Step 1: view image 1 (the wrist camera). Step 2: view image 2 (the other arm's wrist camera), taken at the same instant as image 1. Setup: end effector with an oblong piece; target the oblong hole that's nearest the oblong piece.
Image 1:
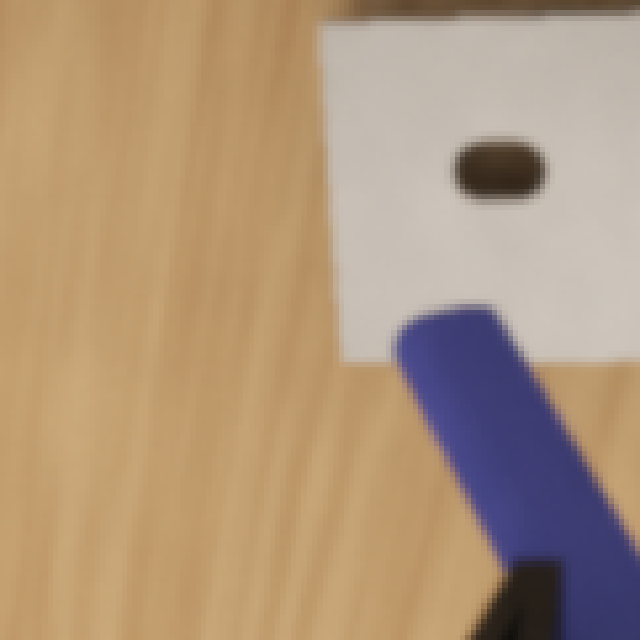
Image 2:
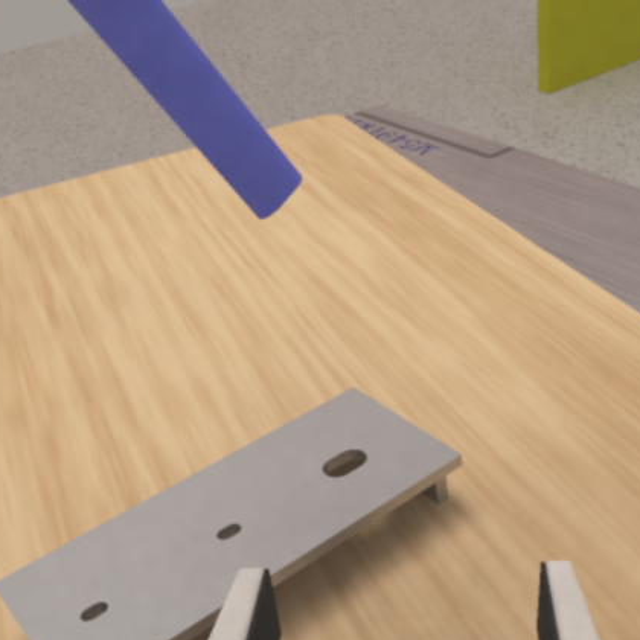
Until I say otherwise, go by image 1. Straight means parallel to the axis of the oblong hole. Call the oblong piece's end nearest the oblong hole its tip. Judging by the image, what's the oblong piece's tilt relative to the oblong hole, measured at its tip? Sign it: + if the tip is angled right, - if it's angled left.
-28°

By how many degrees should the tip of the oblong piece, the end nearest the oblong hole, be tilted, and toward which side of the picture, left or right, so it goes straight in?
28° to the right
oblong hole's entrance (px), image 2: (344, 463)
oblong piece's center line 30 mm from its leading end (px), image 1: (572, 562)
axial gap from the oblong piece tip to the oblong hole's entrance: 55.5 mm
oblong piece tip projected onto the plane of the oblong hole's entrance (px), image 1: (508, 162)
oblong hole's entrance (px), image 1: (499, 171)
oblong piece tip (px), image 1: (447, 338)

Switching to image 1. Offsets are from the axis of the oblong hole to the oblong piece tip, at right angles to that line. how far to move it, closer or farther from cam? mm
farther, 1.3 mm

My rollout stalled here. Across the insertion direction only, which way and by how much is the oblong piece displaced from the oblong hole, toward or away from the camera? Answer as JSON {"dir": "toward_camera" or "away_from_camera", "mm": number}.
{"dir": "toward_camera", "mm": 1.3}
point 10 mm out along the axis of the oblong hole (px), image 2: (336, 424)
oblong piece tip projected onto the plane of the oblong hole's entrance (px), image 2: (343, 467)
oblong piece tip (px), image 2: (281, 198)

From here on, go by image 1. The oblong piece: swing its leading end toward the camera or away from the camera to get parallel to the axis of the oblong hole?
away

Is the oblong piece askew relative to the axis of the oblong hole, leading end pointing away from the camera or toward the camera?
toward
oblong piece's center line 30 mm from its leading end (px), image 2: (130, 17)
